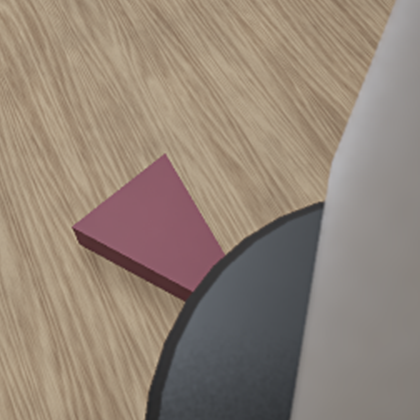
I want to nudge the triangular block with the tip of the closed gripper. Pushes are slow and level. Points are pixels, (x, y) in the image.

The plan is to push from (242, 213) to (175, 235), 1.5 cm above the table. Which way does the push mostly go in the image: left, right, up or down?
left

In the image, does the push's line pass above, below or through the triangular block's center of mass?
Through it

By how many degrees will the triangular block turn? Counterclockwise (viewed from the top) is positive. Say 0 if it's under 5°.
0
